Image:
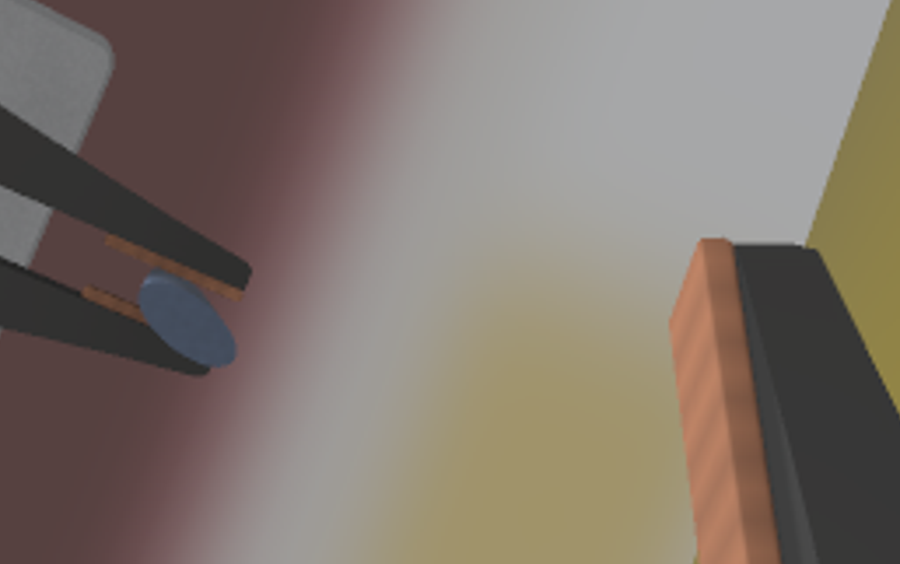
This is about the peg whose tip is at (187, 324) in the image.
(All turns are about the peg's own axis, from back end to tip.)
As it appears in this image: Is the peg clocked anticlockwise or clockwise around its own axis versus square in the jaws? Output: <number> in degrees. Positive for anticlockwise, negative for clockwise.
-15
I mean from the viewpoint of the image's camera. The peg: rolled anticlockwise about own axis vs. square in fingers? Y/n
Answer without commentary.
No
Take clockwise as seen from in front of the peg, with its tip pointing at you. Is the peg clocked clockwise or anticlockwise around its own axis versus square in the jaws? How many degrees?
15° clockwise
